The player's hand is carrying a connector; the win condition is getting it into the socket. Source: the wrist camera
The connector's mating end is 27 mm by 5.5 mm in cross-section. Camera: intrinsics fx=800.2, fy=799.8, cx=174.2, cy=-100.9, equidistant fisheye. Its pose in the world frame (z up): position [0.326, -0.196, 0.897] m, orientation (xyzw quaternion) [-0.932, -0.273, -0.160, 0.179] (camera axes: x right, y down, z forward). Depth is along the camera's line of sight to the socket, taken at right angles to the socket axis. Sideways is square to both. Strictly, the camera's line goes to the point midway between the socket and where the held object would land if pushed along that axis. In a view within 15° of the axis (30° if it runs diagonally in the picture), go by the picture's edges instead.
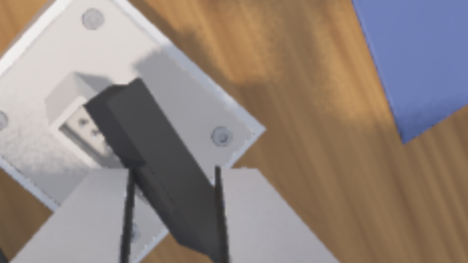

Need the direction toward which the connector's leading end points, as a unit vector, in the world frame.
[0.01, 0.02, -1.00]

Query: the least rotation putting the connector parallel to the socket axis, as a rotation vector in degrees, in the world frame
[16, -2, 0]

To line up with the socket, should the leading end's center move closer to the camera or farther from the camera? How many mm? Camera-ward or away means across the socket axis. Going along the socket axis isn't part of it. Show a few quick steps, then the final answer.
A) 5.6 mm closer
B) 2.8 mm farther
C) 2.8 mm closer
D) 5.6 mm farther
Leading end at (143, 166), socket at (125, 166)
Gap along the axis ≈ 19.9 mm
Pushed straight in, it lands at (126, 133)
Its miss has a component of 29.7 px closer to the camera
Scale that way ≈ 5.28 px/mm
Offset = 29.7 / 5.28 = 5.6 mm
=> D

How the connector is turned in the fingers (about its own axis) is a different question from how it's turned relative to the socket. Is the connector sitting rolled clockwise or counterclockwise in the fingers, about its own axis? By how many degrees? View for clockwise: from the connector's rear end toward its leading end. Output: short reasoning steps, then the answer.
Across its leading end, its midline runs from (130, 176) to (157, 156)
Square in the fingers, that would run from (126, 166) to (160, 165)
So it's rolled about 35° counterclockwise
=> 35° counterclockwise

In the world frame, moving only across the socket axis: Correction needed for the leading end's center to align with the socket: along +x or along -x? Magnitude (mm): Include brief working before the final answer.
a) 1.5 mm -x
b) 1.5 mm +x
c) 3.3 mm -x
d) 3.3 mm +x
Move right ≈ -2.7 mm, along [0.53, 0.80, 0.29]
Move farther from the camera ≈ 5.6 mm, along [0.85, -0.52, -0.12]
x: -2.7 × 0.53 + 5.6 × 0.85 = 3.3 mm
=> d

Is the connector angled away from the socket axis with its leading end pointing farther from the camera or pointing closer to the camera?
Farther

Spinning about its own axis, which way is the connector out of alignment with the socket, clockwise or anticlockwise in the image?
It's out clockwise.

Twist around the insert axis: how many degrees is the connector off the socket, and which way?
15°, clockwise

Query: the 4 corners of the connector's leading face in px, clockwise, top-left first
(81, 105), (110, 84), (203, 222), (177, 243)

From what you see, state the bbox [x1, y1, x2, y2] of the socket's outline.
[57, 104, 191, 223]

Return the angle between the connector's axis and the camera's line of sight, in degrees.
20

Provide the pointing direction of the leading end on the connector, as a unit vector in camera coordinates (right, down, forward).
[-0.37, 0.23, 0.90]

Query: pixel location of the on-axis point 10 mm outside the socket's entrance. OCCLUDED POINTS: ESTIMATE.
(134, 183)

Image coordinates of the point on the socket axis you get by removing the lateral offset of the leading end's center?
(143, 203)

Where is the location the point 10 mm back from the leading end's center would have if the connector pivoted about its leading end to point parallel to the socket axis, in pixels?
(155, 187)
